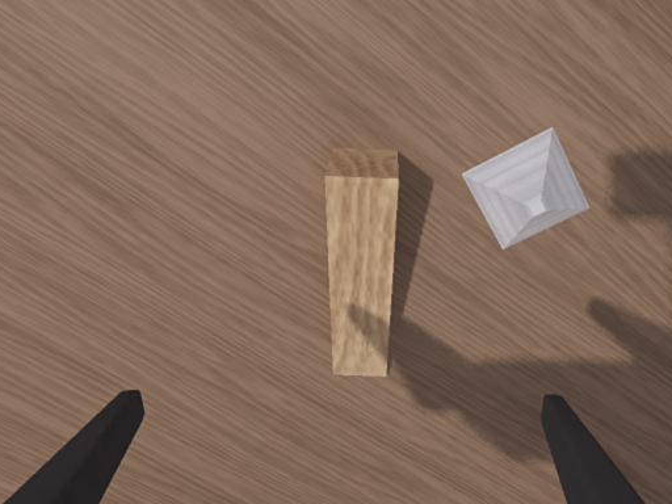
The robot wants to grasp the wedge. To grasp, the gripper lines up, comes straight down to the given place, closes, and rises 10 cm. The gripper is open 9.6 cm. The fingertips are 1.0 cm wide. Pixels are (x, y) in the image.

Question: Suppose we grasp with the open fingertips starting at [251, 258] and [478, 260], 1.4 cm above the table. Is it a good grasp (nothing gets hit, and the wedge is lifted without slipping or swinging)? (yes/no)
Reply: yes
